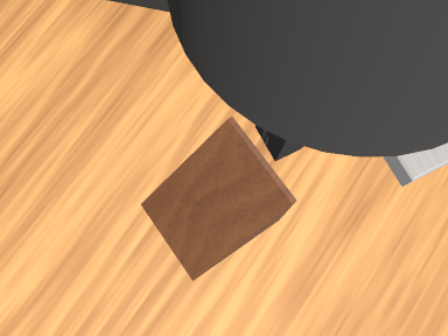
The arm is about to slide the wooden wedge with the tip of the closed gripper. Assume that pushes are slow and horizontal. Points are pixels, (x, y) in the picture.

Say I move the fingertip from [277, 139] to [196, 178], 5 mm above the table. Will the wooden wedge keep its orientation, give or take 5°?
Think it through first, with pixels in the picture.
In the picture, it goes mostly left.
The center of mass is at [223, 197]. Projected to the push's height, it's at [222, 202].
The push's line passes above the center of mass.
Pushing left, above the center of mass, turns it counterclockwise.
Answer: No.
